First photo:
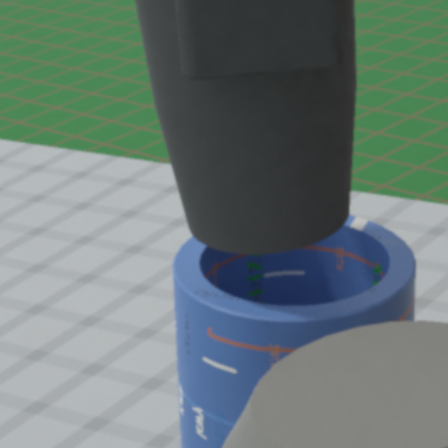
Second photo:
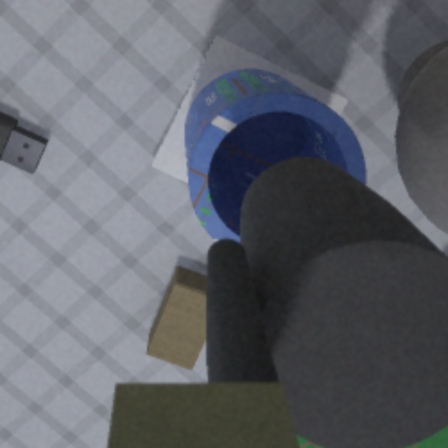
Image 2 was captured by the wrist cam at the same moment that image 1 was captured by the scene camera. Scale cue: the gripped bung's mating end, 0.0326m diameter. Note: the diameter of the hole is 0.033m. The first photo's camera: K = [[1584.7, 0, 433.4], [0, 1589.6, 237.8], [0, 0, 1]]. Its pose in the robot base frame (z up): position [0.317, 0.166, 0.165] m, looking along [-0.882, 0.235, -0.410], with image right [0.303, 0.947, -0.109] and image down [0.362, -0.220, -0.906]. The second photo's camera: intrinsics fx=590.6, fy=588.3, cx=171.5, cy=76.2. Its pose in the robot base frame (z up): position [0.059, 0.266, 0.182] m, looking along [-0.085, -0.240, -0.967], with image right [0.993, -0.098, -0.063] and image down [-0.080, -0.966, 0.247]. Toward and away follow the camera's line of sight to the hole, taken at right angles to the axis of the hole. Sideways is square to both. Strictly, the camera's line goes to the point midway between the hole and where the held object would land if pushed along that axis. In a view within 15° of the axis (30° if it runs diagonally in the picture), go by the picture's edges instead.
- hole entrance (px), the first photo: (295, 260)
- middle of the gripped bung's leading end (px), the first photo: (269, 216)
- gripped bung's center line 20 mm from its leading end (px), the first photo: (257, 105)
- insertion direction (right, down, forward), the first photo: [-0.03, 0.90, 0.44]
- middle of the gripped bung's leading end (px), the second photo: (302, 215)
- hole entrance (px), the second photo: (277, 180)
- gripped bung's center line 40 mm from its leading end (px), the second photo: (360, 328)
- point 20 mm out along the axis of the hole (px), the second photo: (295, 209)
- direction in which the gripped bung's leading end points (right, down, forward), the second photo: [0.00, -0.20, 0.98]
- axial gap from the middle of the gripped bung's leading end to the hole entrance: 10 mm
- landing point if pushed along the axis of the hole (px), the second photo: (292, 199)
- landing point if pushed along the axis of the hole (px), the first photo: (270, 271)
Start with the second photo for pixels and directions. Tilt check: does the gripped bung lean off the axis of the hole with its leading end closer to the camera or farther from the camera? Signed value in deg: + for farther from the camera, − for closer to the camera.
-4
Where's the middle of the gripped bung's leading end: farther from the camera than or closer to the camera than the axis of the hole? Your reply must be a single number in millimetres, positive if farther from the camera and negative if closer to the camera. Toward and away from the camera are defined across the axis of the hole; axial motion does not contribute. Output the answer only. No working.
+6
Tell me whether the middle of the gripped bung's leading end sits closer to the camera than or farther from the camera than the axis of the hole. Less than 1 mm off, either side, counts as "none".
farther
